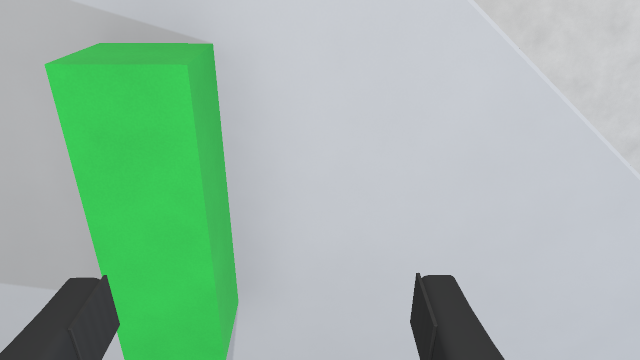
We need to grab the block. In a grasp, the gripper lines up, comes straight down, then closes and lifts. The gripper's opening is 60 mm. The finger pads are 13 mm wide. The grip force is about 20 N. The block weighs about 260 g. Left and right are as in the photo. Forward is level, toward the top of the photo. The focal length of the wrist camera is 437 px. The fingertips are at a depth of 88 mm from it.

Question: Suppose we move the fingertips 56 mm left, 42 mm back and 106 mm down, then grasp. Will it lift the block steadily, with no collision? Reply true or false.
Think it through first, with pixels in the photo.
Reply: Open fingertips: (103, 212) and (234, 212)
Their height above the table: 19 mm
Way in: clear.
The fingers overlap it by 24 mm from their tips.
Width at the pads: 47 mm
Once gripped, the pads press on it head-on.
Weight: about 260 g
Center of mass: (166, 213), 2 mm horizontally from the middle of where it's gripped
The pads can hold that.
Answer: true

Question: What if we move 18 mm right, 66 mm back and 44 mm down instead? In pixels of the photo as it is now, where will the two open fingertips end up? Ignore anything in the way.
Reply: (252, 355) and (419, 354)

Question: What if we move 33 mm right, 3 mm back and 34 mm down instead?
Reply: (289, 219) and (507, 218)

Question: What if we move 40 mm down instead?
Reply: (171, 202) and (384, 201)

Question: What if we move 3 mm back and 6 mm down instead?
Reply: (128, 290) and (405, 288)

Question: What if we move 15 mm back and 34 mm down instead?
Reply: (173, 257) and (383, 256)

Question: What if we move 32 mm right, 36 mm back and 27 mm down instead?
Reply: (285, 331) and (489, 329)
